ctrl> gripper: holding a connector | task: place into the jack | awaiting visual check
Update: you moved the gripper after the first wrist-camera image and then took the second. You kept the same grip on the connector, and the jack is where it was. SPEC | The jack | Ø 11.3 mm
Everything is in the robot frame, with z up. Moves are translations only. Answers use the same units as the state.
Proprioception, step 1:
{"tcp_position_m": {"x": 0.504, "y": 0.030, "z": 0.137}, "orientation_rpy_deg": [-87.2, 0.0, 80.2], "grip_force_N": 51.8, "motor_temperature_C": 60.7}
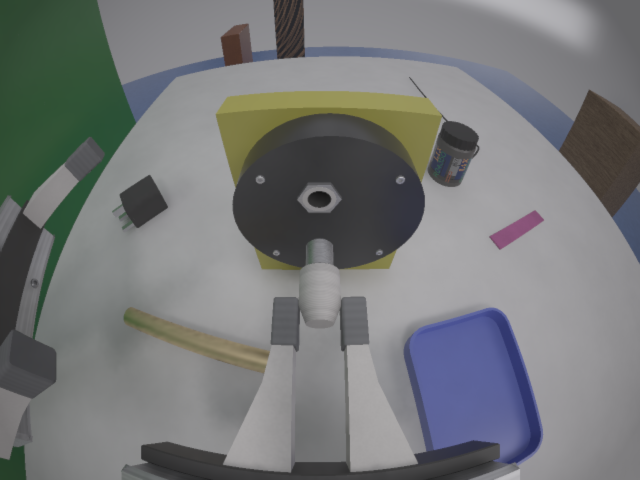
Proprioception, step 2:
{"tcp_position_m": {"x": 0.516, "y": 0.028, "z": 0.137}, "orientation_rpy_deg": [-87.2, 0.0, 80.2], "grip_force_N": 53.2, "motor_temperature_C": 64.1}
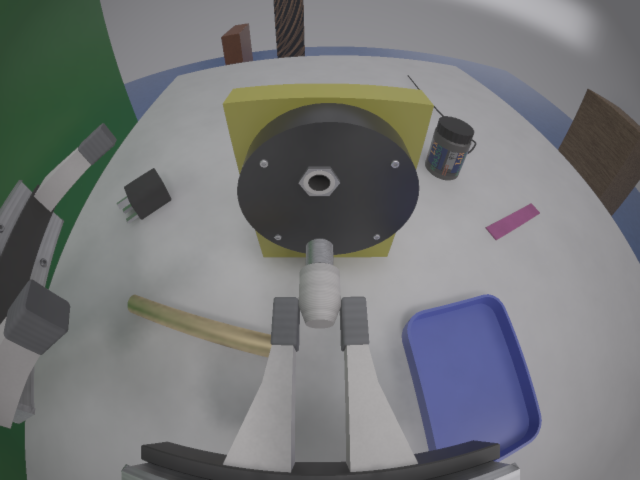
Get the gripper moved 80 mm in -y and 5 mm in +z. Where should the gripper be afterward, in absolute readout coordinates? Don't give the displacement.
{"x": 0.516, "y": -0.052, "z": 0.142}
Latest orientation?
[-87.2, 0.0, 80.2]
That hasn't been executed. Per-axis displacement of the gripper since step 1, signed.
{"x": 0.012, "y": -0.002, "z": 0.000}
